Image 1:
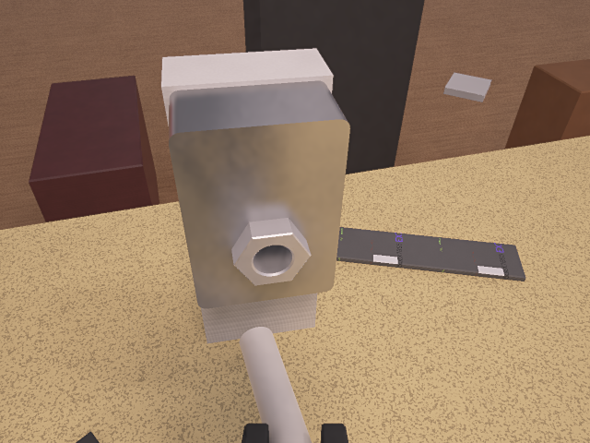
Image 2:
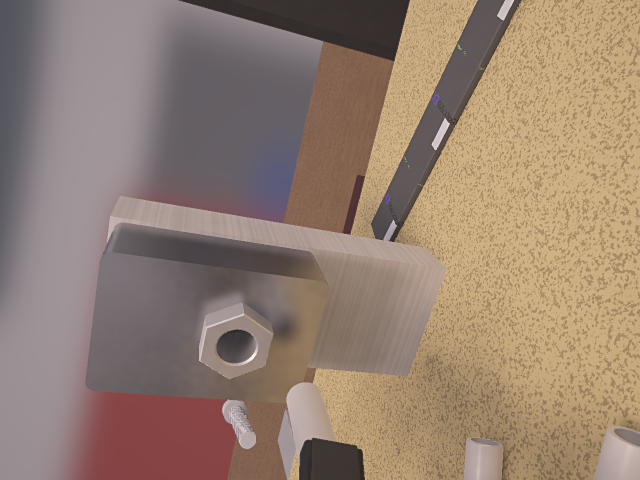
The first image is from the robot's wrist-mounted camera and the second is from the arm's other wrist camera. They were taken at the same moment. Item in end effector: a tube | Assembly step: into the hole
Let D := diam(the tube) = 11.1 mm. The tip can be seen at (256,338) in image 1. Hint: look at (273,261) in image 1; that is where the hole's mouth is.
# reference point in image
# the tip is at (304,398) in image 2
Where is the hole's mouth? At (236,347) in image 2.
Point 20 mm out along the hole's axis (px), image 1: (284,310)
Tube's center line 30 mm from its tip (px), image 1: (282,421)
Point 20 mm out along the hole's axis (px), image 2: (241,388)
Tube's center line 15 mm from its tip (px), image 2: (311,427)
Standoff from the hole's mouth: 12 mm
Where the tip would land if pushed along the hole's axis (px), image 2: (297,374)
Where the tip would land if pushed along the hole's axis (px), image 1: (251,309)
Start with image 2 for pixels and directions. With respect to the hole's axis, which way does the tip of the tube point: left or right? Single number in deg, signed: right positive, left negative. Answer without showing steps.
1
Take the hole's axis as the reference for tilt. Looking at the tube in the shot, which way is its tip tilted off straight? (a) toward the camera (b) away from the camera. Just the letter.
b
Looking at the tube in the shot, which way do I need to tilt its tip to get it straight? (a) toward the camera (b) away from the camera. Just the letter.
a
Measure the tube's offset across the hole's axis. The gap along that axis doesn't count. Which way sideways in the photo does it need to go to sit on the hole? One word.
left
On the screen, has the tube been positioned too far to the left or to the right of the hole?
It has been positioned too far to the right.
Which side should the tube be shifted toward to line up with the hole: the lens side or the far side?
the lens side
